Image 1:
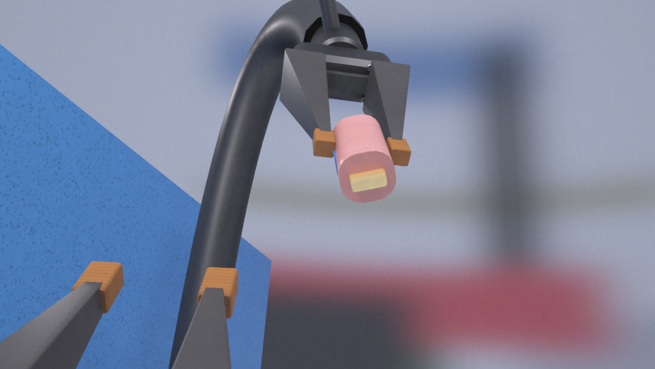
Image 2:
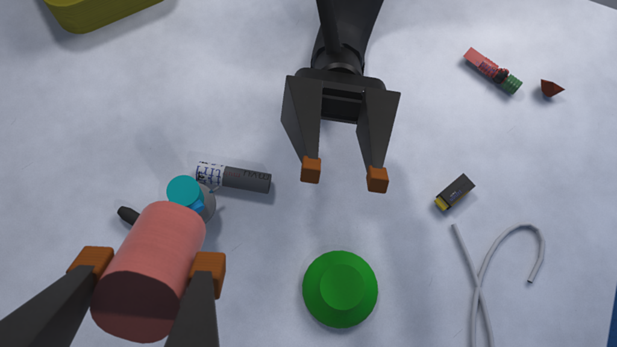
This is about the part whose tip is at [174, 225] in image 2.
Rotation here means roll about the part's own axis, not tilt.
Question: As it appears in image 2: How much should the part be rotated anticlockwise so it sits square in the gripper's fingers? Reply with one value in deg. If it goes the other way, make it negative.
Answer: 20
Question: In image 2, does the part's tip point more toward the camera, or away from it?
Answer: Away
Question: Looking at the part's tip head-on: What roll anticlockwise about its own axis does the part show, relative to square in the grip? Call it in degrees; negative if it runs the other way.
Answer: 20
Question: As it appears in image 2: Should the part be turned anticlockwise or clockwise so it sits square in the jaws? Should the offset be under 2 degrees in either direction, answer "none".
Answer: Anticlockwise
